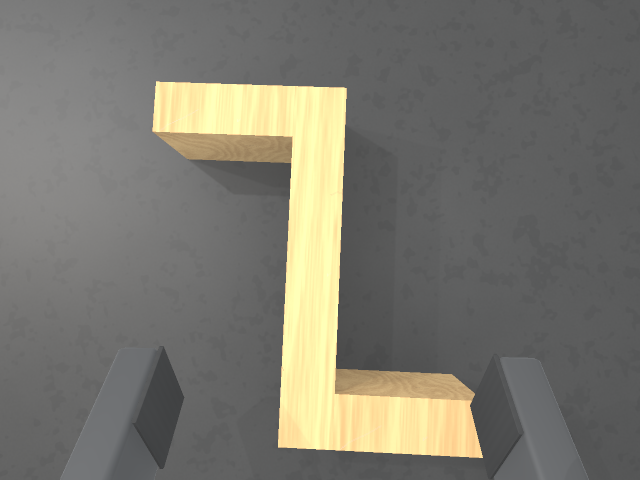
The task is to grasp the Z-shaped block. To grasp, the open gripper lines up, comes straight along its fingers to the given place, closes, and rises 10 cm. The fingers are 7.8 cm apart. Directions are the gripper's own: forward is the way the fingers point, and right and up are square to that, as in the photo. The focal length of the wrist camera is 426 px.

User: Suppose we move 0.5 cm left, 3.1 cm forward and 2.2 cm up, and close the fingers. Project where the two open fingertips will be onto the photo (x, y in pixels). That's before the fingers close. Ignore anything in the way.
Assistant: [171, 229] and [452, 234]

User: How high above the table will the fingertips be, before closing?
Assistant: 3.3 cm

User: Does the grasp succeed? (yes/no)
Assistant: yes

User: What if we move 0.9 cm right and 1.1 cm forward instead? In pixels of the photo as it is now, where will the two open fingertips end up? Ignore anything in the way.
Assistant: [219, 337] and [503, 344]

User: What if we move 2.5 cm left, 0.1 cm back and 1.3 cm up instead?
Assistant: [58, 342] and [389, 351]
